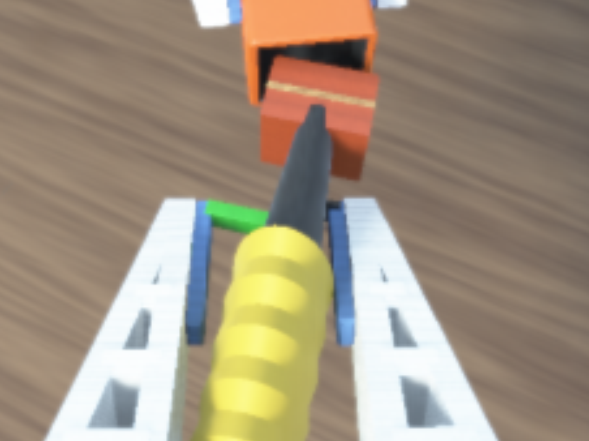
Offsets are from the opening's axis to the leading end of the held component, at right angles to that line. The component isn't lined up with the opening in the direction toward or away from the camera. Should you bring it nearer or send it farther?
Nearer

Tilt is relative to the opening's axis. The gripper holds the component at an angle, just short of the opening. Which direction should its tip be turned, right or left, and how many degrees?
Left, 18.4 degrees

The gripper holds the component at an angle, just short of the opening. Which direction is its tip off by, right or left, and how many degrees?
Right, 18.4 degrees

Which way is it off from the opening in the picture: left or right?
Right
